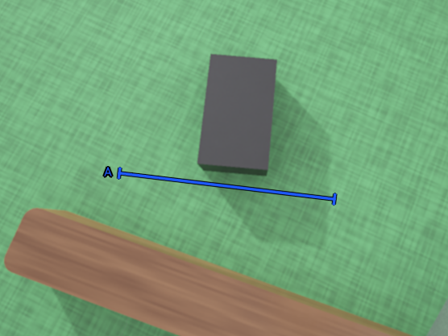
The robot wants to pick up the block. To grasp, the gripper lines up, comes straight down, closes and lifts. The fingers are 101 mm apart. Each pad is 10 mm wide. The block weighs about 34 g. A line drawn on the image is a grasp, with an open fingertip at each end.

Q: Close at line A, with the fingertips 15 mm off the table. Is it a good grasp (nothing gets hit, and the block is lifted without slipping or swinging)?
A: No
